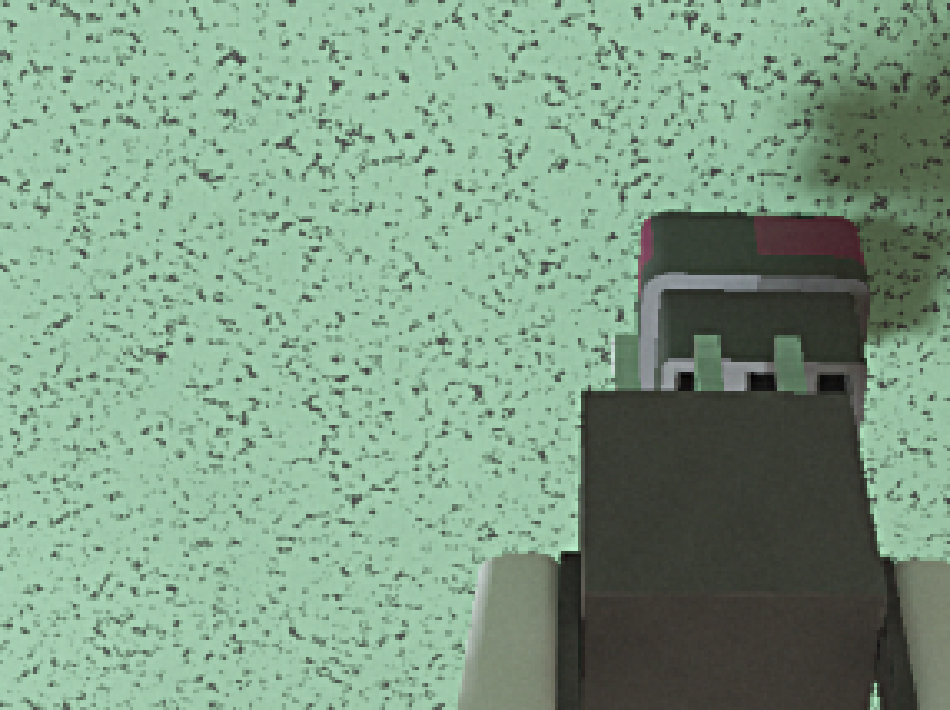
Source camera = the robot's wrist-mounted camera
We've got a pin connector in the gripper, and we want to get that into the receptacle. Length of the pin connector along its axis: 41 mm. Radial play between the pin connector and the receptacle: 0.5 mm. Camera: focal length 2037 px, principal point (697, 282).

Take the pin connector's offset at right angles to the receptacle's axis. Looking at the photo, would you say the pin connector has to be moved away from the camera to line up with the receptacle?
Yes

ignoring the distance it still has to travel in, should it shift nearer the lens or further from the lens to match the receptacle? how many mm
further from the lens, 21 mm

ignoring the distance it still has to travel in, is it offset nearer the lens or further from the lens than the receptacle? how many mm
nearer the lens, 21 mm

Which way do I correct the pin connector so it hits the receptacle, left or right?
right

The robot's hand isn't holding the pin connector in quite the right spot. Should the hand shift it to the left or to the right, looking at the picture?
It should shift it to the right.
